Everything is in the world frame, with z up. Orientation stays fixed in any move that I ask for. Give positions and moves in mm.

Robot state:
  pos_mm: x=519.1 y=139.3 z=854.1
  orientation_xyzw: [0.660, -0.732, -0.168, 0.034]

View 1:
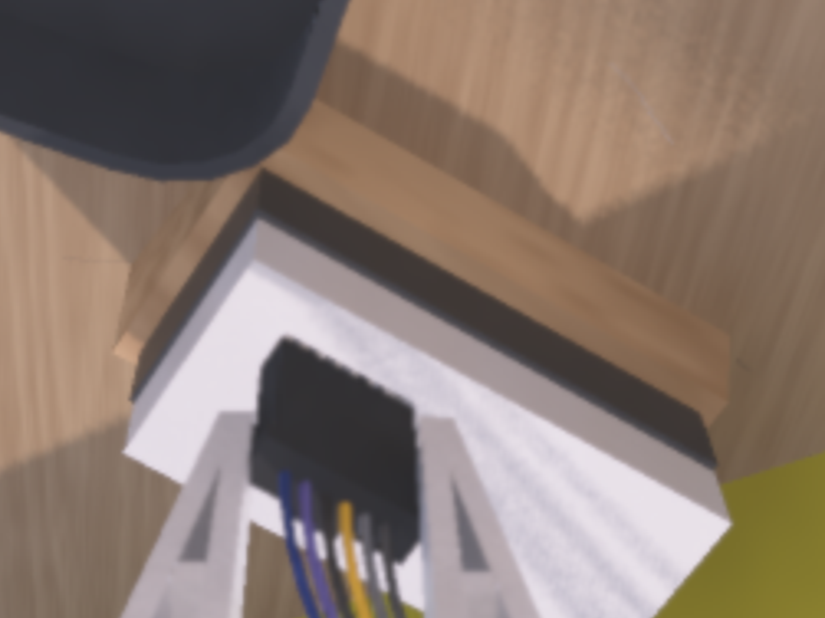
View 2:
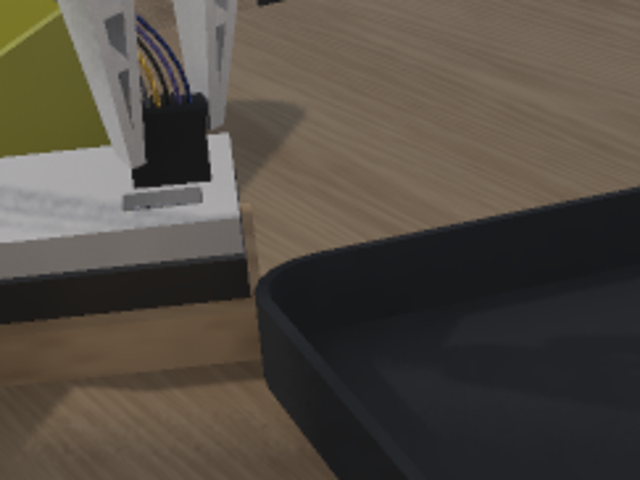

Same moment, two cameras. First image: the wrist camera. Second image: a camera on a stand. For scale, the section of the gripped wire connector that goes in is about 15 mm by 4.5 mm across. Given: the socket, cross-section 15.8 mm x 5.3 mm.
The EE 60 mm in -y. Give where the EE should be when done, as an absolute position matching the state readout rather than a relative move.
x=519.1 y=79.3 z=854.1
